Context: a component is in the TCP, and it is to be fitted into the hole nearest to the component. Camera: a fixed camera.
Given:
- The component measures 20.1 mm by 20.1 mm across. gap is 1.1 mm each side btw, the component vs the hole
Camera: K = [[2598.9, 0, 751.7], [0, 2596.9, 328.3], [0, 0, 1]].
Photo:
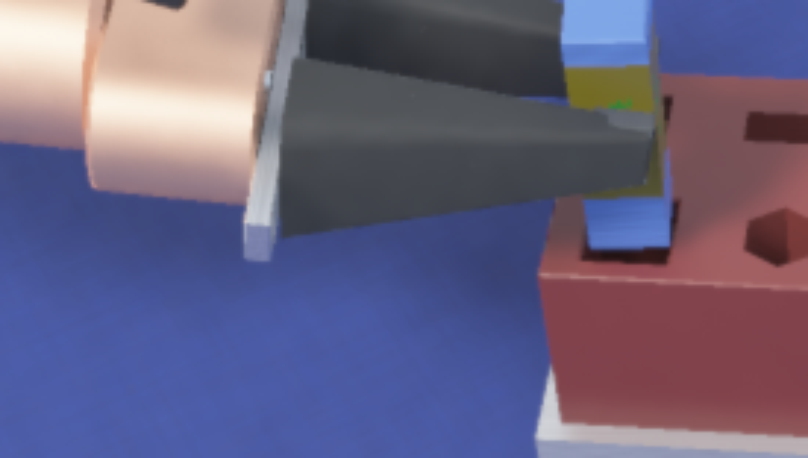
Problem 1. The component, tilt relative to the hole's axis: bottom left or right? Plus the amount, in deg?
0.4° right
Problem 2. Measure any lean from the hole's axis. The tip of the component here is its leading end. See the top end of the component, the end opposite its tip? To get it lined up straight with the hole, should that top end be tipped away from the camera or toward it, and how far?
Away from the camera, 2.1 degrees.
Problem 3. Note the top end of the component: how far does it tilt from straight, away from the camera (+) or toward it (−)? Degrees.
-2.1°
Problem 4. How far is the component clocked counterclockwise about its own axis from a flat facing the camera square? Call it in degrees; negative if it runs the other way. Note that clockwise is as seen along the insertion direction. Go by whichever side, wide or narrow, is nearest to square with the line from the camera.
-7.9
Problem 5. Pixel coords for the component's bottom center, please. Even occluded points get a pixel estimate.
[631, 220]
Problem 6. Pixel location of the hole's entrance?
[630, 229]
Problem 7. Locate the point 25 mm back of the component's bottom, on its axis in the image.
[623, 153]
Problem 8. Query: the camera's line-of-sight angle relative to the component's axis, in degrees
42.4
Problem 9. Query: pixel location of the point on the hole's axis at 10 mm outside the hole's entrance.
[627, 202]
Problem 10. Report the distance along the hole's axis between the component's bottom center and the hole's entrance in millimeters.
3.5 mm
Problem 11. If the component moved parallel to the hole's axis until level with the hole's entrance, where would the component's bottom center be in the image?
[632, 229]
